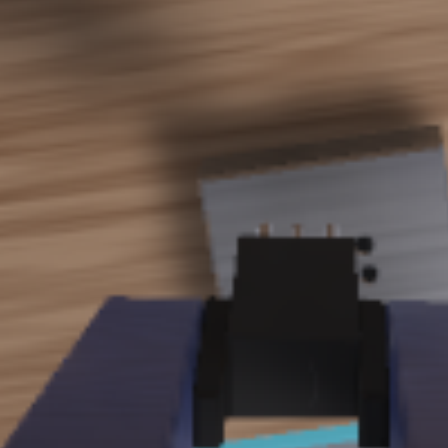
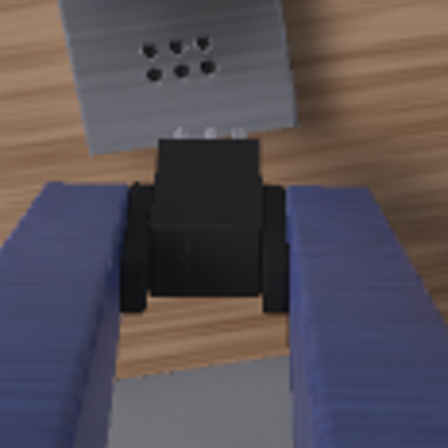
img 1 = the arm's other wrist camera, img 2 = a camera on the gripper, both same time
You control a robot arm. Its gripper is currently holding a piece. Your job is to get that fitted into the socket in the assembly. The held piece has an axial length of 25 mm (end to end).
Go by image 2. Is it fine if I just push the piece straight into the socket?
No. Swing the piece's back end 4.3 deg away from the viewer, pivoting on its tip. Twist it 9.7 deg anticlockwise, as seen from its back end. Move the piece 3.0 mm to the left and 4.4 mm toward the viewer. Then push it straight in.
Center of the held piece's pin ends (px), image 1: (298, 244)
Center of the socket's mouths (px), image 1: (336, 264)
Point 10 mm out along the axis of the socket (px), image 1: (335, 302)
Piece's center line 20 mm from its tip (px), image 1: (293, 350)
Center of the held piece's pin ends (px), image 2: (210, 145)
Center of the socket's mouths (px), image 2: (179, 59)
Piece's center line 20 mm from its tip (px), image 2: (206, 237)
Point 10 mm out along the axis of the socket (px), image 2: (177, 103)
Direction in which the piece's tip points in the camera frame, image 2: [-0.06, -0.35, 0.94]
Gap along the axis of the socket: 9.4 mm
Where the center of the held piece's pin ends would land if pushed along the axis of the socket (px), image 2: (210, 103)
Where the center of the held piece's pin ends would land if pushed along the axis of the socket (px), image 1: (301, 212)
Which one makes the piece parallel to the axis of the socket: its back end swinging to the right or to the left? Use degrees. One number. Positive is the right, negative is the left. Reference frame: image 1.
-1.0
